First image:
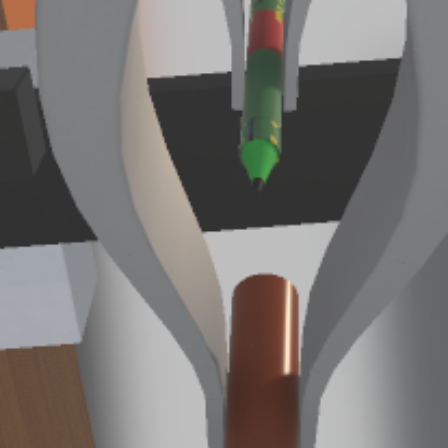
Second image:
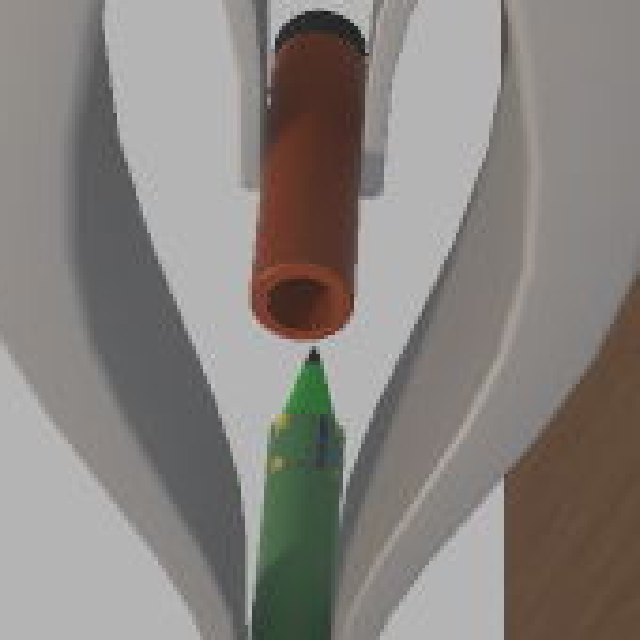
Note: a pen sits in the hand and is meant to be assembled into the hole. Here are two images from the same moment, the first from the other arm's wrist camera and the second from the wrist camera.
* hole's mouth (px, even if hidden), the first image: x=265, y=297
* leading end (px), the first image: x=257, y=191
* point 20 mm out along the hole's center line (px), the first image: x=267, y=233
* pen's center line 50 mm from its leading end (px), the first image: x=264, y=65
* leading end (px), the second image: x=314, y=349
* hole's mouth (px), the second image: x=301, y=304
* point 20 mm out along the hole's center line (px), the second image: x=293, y=419
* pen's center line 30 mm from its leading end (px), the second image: x=297, y=554
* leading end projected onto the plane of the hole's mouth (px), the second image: x=322, y=236
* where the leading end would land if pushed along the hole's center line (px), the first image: x=255, y=254
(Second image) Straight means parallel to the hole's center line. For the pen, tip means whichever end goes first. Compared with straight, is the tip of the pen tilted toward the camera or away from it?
The tip is tilted 1.9° toward the camera.
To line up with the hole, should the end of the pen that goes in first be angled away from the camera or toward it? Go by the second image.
away
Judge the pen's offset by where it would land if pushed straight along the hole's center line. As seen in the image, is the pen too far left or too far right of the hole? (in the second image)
Too far right
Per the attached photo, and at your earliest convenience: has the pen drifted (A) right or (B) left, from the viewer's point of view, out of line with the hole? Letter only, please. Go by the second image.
A
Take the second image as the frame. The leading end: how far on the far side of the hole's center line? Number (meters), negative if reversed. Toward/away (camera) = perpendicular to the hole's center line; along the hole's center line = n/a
-0.0114
